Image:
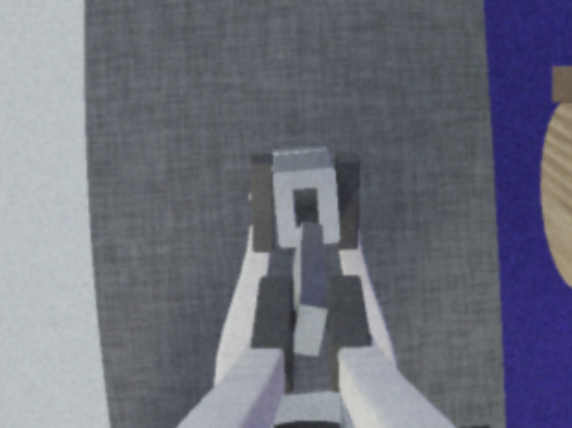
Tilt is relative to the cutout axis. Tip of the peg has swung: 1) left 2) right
2
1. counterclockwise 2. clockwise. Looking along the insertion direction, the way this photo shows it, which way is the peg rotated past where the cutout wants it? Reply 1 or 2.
2
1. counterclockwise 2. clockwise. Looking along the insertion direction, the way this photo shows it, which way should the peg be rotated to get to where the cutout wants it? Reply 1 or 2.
1
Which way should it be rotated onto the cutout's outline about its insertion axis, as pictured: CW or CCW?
CCW
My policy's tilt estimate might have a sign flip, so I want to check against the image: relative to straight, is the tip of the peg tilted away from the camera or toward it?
The tip is tilted away from the camera.
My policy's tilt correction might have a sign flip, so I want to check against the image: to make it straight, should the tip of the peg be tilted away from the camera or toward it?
The tip should be tilted toward the camera.
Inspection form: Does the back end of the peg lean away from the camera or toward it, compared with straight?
The back end leans 2° toward the camera.
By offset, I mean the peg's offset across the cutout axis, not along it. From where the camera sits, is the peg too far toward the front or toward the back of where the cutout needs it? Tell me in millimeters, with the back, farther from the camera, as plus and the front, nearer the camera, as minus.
-1.3 mm
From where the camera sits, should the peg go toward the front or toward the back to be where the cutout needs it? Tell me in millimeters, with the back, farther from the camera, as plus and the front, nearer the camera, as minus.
+1.3 mm
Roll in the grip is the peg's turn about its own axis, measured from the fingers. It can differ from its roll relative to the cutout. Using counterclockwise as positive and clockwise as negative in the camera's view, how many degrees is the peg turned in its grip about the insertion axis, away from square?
-12°
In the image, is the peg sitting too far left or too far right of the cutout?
Left
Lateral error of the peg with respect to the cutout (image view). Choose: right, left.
Left
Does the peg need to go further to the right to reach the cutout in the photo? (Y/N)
Y
